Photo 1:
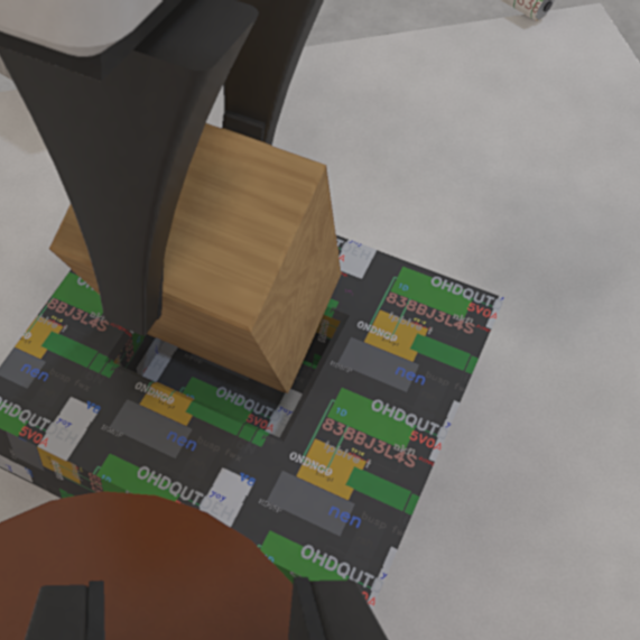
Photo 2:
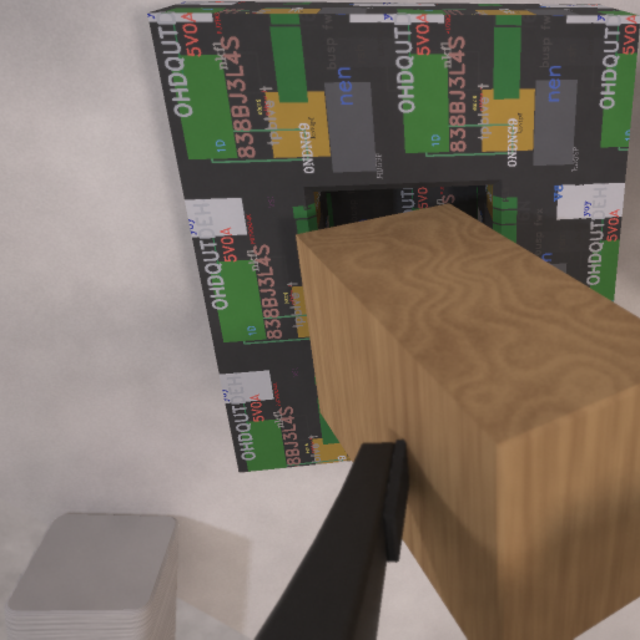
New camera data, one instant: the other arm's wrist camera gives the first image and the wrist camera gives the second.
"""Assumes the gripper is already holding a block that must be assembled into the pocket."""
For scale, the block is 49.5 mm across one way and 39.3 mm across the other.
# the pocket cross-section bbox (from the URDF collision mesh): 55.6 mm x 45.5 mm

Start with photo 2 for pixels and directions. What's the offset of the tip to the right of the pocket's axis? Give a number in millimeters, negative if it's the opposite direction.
-7
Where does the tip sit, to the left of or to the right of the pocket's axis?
left
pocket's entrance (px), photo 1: (228,338)
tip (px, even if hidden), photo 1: (239,303)
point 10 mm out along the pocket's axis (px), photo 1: (228,320)
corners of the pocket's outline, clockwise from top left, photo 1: (182,253), (341,317), (279,434), (113,359)
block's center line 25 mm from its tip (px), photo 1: (226,281)
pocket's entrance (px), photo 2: (410,288)
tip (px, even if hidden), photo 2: (383,306)
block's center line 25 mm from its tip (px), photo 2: (427,350)
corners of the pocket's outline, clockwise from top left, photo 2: (313,194), (494,187), (492,366), (334,380)
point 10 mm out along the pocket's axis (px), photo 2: (412,305)
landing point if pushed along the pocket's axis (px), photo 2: (382,290)
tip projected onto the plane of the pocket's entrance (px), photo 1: (238,320)
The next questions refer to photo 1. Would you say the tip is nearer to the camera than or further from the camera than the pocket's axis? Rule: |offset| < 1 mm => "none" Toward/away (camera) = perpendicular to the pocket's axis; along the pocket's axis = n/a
further
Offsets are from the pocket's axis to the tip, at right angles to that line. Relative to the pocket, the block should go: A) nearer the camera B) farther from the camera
A
